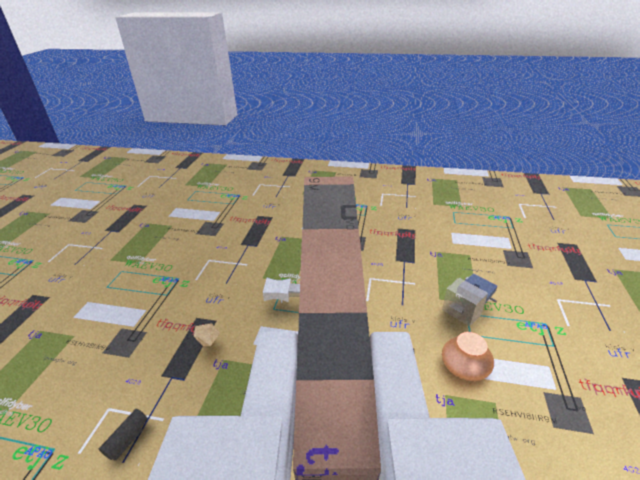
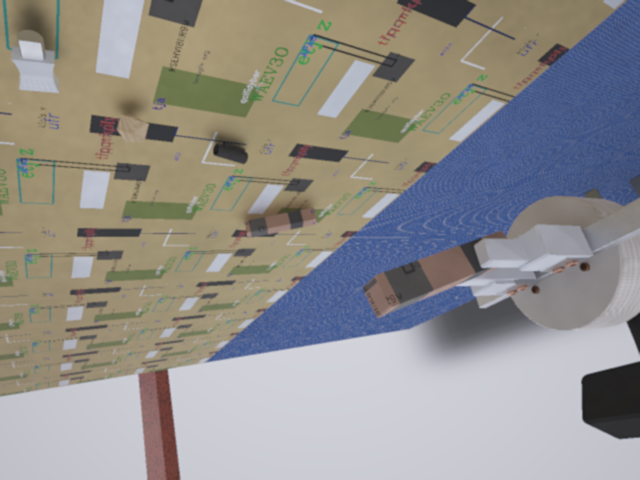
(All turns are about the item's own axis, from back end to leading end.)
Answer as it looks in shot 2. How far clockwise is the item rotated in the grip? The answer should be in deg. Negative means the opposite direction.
-1
